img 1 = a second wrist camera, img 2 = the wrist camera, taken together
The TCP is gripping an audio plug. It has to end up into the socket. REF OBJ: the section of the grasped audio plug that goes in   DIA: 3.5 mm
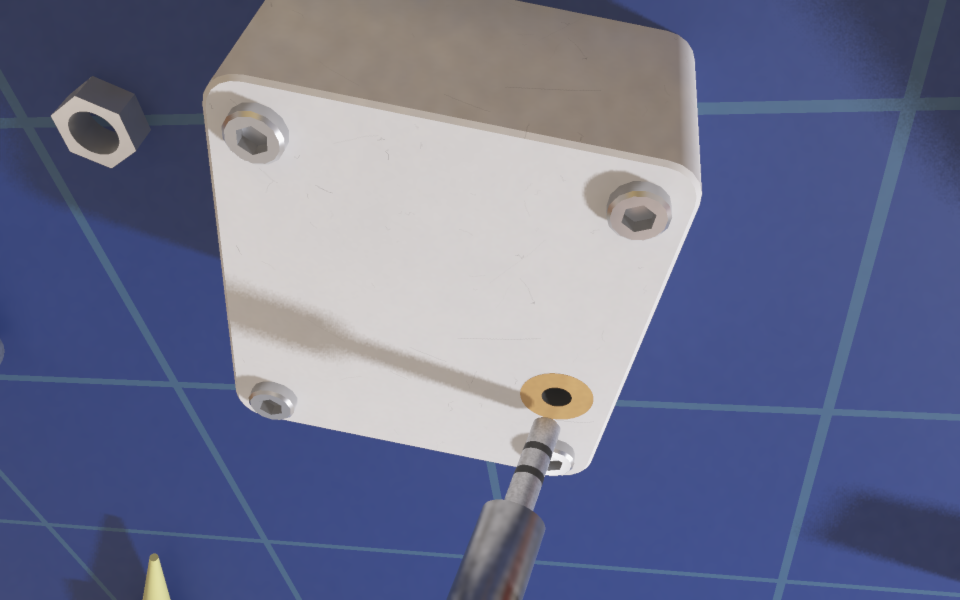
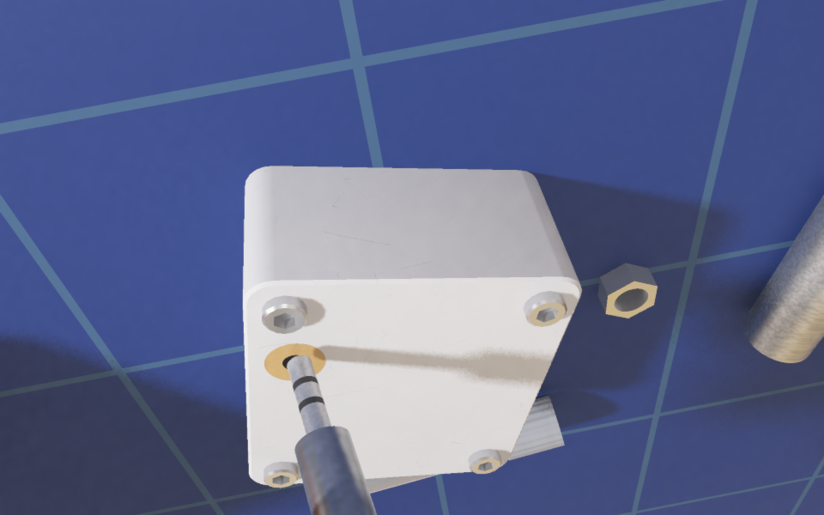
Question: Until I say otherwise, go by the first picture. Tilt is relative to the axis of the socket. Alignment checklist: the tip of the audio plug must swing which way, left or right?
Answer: left
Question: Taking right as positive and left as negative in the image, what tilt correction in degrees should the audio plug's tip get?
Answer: -11°
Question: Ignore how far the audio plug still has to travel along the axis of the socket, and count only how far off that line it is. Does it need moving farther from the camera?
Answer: No.
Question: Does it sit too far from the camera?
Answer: Yes.
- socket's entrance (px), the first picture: (556, 396)
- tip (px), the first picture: (548, 423)
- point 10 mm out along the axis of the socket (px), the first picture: (549, 465)
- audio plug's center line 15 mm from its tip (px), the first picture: (510, 527)
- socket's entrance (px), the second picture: (295, 362)
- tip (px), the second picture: (298, 360)
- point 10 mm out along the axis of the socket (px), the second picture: (297, 421)
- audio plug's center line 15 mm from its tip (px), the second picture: (324, 449)
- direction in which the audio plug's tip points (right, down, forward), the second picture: [-0.33, -0.67, 0.66]
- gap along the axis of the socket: 2.0 mm
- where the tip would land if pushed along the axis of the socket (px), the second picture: (297, 349)
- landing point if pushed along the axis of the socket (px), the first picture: (549, 410)
